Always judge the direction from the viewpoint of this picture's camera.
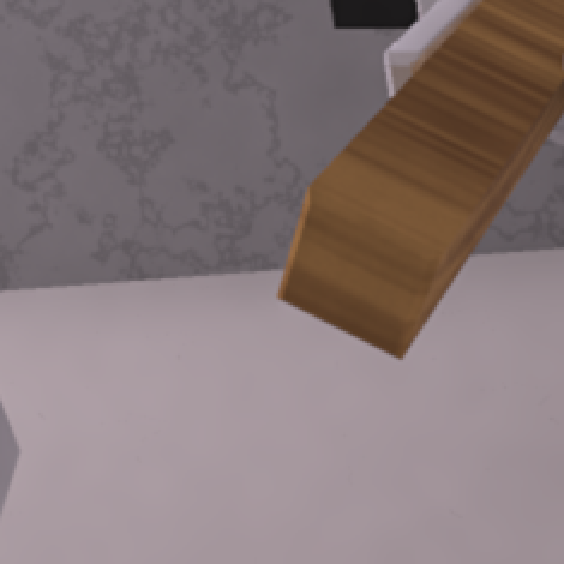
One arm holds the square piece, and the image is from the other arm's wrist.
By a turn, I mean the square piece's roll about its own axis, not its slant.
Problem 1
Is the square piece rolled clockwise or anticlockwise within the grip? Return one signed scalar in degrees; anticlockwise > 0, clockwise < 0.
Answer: -26
